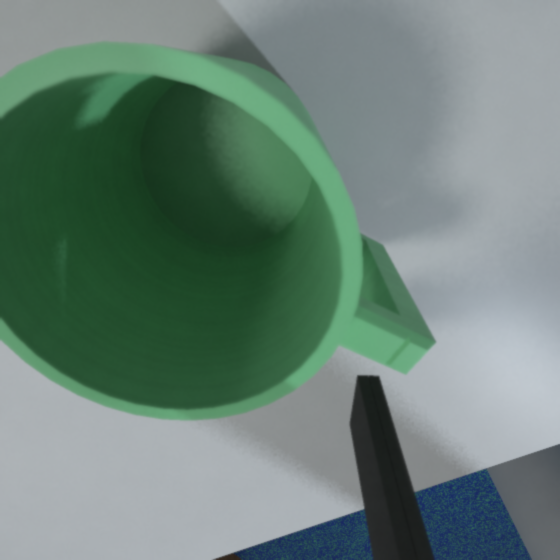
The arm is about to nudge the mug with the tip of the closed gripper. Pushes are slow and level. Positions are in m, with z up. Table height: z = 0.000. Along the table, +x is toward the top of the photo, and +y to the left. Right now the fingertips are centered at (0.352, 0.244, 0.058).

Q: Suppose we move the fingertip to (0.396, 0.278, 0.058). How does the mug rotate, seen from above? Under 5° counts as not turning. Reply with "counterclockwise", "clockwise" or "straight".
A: straight

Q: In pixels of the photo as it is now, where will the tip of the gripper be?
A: (262, 286)
